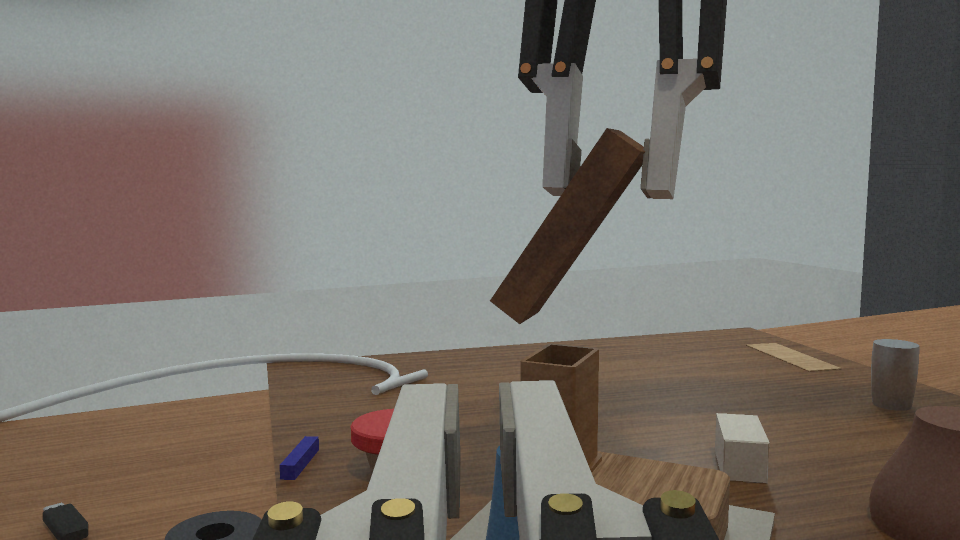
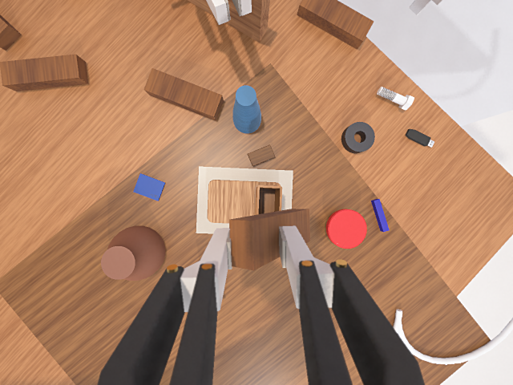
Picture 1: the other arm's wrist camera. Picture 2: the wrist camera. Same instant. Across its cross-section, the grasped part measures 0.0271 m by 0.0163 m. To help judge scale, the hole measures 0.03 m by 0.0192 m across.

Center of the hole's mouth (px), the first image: [560, 354]
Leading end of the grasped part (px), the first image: [514, 307]
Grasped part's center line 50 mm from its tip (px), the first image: [579, 213]
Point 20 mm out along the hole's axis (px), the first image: [561, 306]
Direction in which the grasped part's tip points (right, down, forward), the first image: [-0.52, 0.79, 0.31]
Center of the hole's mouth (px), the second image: [269, 204]
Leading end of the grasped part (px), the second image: [300, 224]
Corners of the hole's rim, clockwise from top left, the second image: [259, 187], [280, 188], [278, 220], [258, 219]
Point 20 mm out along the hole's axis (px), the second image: [271, 205]
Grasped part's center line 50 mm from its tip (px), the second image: [272, 233]
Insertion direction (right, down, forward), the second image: [-0.02, 0.00, 1.00]
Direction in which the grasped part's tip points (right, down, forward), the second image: [0.55, -0.02, 0.84]
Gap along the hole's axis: 15 mm
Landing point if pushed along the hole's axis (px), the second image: [297, 222]
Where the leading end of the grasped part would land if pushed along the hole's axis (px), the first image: [514, 340]
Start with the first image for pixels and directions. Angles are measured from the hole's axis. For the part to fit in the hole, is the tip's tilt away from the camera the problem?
Yes
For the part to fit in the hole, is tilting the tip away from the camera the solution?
No
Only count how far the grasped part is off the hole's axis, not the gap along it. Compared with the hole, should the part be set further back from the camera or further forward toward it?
Further forward
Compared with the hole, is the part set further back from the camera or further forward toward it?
Further back
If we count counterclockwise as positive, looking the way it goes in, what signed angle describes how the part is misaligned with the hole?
4°
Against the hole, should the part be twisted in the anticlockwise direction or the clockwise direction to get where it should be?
clockwise
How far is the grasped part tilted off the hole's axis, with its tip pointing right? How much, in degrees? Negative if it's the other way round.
-33
